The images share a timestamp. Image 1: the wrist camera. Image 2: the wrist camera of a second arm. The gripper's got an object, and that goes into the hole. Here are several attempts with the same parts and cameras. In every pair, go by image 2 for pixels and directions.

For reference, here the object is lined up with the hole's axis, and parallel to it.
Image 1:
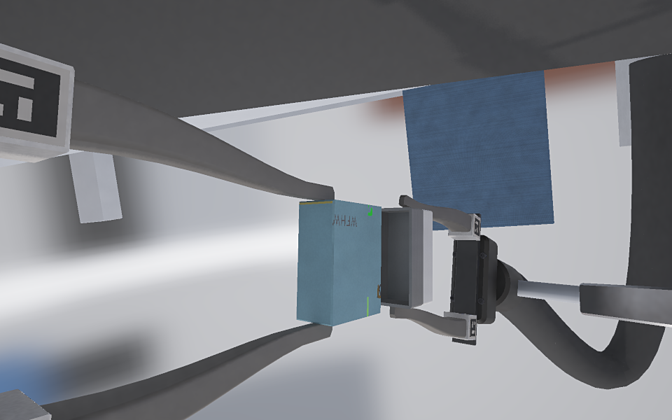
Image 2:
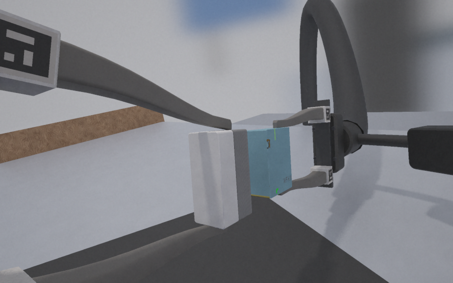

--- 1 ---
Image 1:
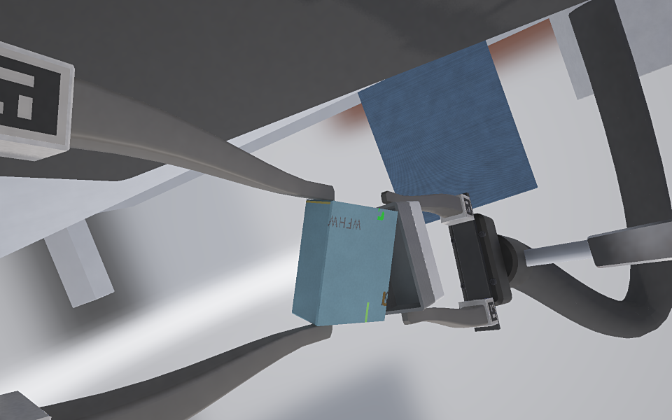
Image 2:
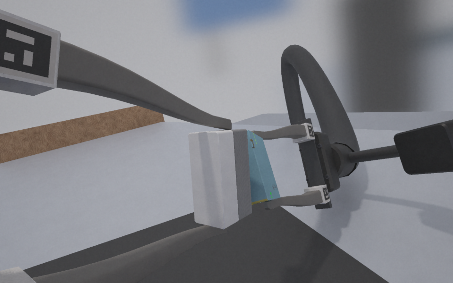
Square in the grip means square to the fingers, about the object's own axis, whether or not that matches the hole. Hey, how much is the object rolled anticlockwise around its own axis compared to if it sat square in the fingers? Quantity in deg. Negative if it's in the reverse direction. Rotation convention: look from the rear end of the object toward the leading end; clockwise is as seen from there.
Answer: -6
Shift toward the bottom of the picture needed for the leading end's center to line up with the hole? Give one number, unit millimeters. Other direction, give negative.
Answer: 0
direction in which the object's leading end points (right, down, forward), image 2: [-0.40, -0.14, -0.91]

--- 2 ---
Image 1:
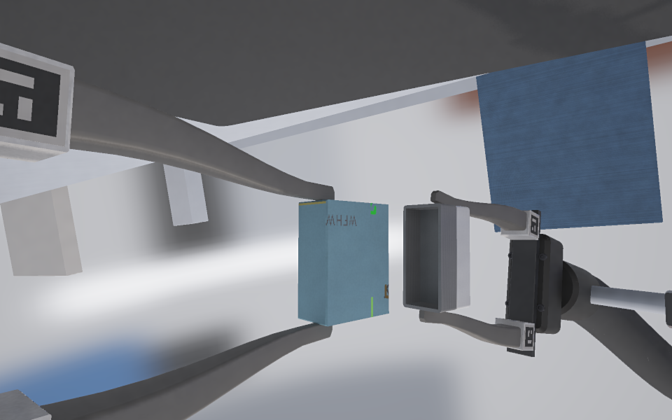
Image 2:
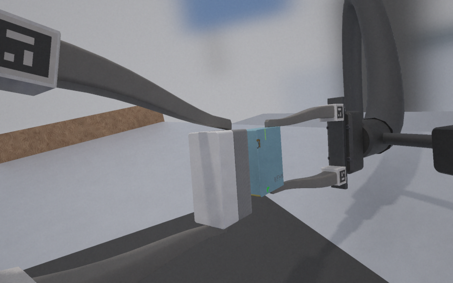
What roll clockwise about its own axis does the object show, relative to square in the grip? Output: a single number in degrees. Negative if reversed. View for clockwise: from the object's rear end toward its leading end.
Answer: 0
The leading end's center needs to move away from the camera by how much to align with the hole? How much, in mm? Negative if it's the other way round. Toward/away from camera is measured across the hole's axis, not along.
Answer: -7
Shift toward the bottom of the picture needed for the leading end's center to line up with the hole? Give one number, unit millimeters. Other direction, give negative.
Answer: +2
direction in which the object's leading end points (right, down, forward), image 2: [-0.62, 0.11, -0.78]

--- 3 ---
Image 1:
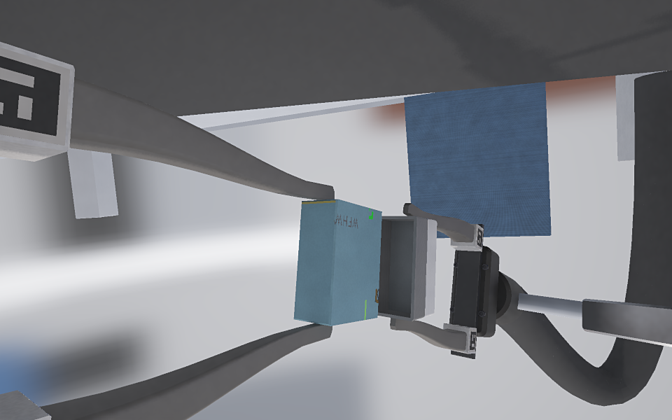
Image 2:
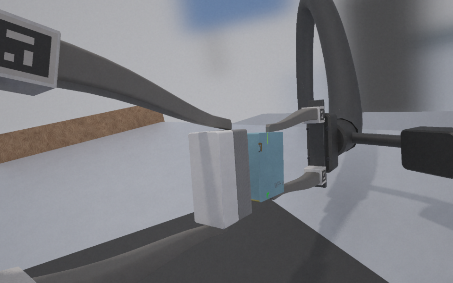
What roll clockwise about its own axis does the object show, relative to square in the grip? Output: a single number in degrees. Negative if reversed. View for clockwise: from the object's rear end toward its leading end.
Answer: 0
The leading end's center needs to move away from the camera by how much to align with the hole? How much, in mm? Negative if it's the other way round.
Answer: -5
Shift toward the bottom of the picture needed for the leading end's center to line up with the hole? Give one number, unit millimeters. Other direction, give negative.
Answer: 0
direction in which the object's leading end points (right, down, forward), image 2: [-0.63, 0.05, -0.78]
